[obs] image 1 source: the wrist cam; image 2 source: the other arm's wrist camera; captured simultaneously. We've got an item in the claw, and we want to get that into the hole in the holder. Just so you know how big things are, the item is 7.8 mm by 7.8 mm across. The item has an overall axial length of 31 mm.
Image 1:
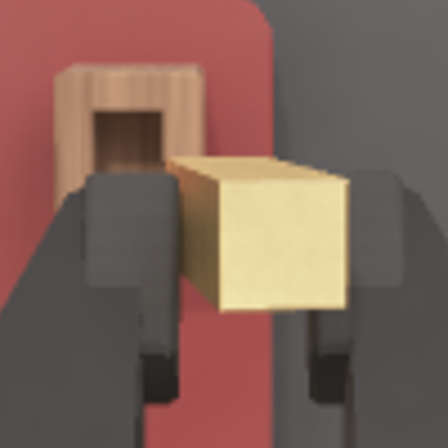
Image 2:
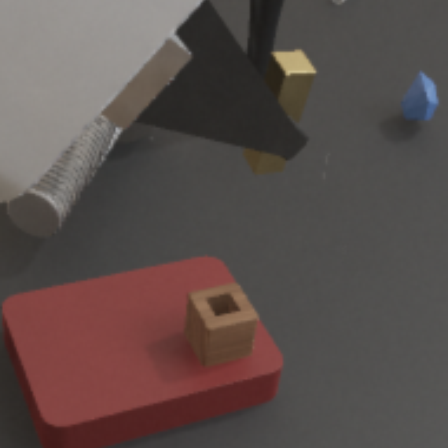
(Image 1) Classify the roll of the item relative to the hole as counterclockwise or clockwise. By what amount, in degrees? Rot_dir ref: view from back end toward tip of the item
0.0°
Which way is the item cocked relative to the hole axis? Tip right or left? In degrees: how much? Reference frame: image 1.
Left, 8.1°
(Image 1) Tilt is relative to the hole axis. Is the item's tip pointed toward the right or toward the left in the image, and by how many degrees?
Toward the left, 8.1°
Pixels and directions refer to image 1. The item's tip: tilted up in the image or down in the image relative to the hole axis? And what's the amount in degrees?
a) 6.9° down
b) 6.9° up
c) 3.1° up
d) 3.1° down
d
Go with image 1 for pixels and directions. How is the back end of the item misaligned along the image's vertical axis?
Tilted up
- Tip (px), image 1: [215, 207]
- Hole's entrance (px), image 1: [127, 145]
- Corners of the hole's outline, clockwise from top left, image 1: [90, 109], [164, 109], [164, 182], [91, 182]
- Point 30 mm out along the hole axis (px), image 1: [109, 175]
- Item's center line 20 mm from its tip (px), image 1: [255, 229]
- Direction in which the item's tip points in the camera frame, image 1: [-0.14, -0.14, 0.98]
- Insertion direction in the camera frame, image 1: [0.00, -0.19, 0.98]
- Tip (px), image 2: [262, 163]
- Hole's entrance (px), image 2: [222, 304]
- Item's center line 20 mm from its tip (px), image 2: [282, 100]
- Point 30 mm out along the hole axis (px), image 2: [233, 224]
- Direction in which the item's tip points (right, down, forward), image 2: [-0.23, 0.67, 0.70]
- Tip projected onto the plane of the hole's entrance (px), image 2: [238, 327]
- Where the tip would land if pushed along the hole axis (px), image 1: [219, 141]
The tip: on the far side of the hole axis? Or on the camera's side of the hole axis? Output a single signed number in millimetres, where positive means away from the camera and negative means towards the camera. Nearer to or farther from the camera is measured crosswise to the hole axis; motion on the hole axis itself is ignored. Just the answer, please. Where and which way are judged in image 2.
-8.6
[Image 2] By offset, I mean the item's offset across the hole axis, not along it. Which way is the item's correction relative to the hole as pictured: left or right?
Left
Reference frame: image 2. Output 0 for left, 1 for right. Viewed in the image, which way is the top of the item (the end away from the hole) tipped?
1
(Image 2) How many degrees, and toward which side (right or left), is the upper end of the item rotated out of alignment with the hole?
6.7° to the right
